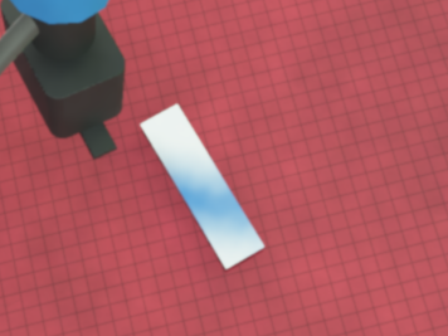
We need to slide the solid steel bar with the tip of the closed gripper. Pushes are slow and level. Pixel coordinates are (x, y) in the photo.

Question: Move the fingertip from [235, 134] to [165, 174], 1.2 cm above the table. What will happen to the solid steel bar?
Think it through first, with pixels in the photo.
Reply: In the photo, it goes mostly left.
The center of mass is at [201, 187].
The push's line passes above the center of mass.
Pushing left, above the center of mass, turns it counterclockwise.
Answer: It slides, and turns counterclockwise by about 30° (seen from above).
